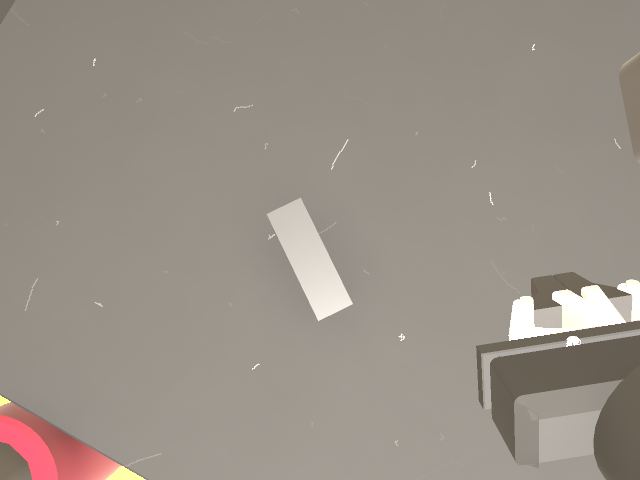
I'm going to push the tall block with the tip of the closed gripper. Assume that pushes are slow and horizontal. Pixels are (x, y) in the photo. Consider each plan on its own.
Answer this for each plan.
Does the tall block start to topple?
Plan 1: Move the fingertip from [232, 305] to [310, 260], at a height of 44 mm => Yes.
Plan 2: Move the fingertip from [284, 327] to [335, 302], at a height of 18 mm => No.
